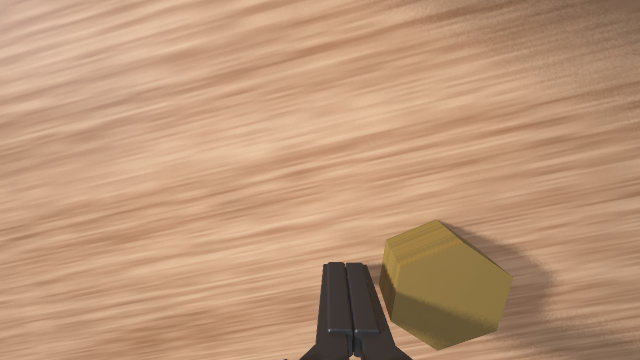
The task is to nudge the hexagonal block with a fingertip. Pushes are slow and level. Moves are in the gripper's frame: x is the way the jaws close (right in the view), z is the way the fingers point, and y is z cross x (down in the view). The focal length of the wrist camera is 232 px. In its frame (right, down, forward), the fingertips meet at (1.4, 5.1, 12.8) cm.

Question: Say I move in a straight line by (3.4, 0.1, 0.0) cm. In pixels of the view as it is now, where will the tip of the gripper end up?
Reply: (407, 274)

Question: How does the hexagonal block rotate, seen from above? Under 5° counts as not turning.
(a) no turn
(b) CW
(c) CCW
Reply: a
